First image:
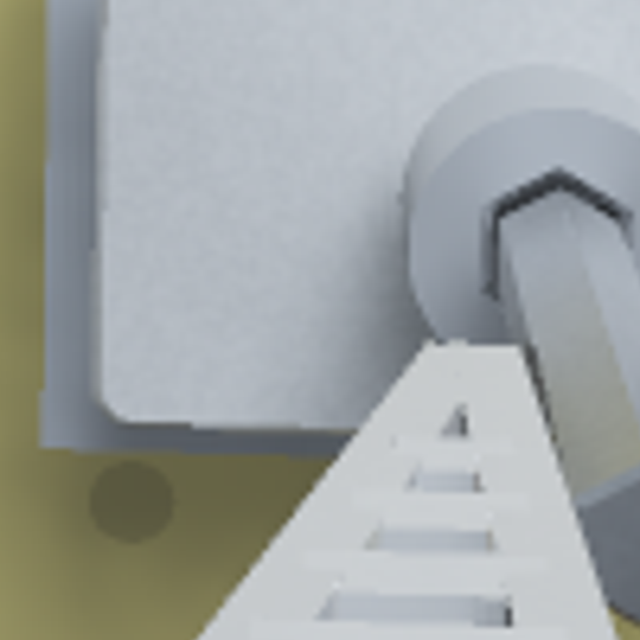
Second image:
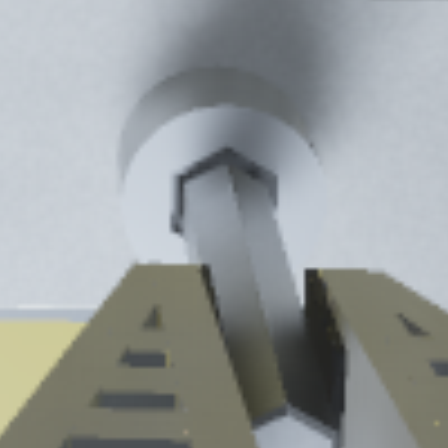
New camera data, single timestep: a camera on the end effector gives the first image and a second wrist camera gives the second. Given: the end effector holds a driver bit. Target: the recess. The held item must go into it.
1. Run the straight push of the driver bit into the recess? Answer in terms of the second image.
Yes. It's lined up and straight, so slide it straight in.
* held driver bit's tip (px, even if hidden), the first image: (556, 251)
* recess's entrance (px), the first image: (555, 250)
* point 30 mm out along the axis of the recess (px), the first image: (615, 448)
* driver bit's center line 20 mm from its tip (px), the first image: (594, 374)
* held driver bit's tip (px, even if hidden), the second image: (223, 204)
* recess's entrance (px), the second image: (224, 203)
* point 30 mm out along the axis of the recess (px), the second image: (264, 376)
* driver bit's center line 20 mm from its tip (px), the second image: (248, 312)
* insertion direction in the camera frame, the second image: [0.02, -0.24, 0.97]
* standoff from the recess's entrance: 0.2 mm
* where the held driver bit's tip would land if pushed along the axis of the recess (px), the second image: (223, 203)
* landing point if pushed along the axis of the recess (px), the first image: (556, 250)
